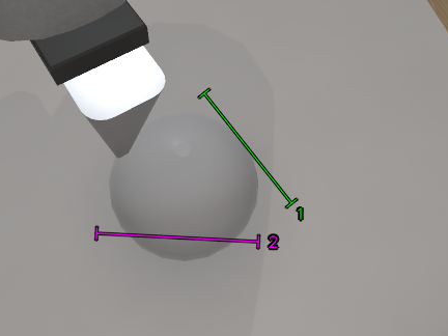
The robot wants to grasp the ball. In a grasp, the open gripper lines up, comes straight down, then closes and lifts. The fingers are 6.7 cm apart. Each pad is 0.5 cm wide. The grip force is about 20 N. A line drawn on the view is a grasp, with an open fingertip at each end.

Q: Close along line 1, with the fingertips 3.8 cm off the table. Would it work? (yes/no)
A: no
